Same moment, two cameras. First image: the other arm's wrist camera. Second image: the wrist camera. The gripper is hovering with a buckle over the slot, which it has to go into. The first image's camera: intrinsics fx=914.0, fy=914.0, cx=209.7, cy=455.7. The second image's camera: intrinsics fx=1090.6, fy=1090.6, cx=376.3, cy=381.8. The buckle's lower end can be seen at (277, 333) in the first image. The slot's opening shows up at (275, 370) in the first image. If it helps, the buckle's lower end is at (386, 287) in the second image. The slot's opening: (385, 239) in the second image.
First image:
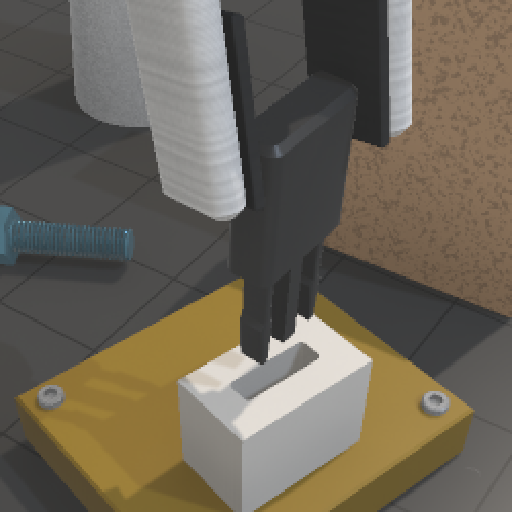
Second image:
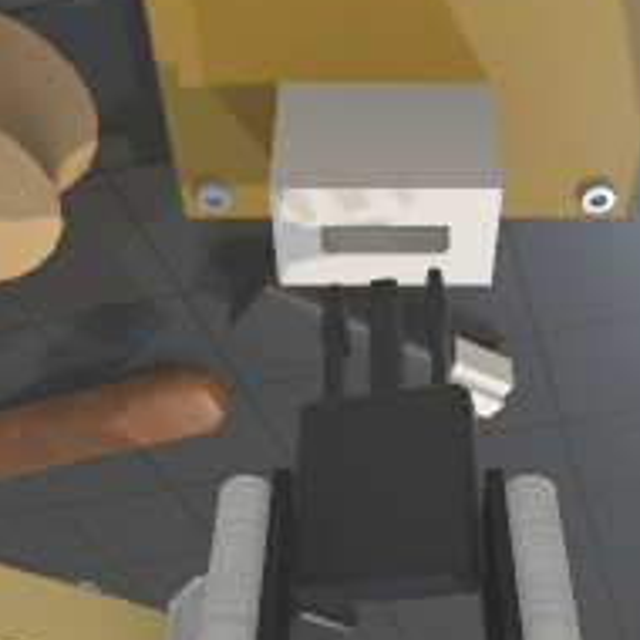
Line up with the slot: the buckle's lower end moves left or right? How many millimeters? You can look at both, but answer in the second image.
0.1 mm left
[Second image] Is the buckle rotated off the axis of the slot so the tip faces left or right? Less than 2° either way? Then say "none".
none
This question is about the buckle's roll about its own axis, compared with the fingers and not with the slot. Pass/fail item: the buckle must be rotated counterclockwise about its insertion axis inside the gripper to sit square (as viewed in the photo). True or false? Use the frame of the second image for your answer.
False
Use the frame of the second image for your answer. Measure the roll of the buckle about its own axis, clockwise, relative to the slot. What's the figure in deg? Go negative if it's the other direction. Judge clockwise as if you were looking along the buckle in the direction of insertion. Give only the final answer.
-13.5
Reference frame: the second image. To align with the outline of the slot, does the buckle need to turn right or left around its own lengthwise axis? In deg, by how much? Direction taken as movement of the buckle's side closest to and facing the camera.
13.5° right
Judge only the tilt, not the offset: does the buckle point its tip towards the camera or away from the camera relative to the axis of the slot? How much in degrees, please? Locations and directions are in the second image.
2.8° towards
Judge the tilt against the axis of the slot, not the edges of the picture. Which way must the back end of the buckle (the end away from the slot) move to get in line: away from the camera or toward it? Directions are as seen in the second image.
Toward it
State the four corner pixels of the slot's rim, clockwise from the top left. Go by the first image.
(227, 384), (302, 340), (322, 356), (247, 401)
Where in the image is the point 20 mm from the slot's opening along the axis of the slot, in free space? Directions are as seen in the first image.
(279, 279)
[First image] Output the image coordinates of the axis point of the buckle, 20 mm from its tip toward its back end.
(286, 236)
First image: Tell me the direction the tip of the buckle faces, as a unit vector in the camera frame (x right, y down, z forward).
[-0.01, 0.60, 0.80]
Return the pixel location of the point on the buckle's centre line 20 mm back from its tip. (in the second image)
(387, 421)
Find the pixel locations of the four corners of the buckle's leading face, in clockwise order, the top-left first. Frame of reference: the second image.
(325, 284), (439, 267), (446, 290), (335, 307)
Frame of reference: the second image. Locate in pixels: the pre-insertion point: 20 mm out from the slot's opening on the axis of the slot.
(386, 358)
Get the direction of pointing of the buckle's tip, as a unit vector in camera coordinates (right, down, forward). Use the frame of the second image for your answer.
[0.00, -0.82, 0.57]
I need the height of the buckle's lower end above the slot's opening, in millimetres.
8.5
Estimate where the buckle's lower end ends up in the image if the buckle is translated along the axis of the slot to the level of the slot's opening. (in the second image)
(386, 239)
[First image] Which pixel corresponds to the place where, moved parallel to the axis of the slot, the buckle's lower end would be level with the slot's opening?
(275, 370)
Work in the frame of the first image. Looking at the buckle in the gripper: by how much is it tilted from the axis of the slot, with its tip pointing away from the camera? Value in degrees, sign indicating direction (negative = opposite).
2.2
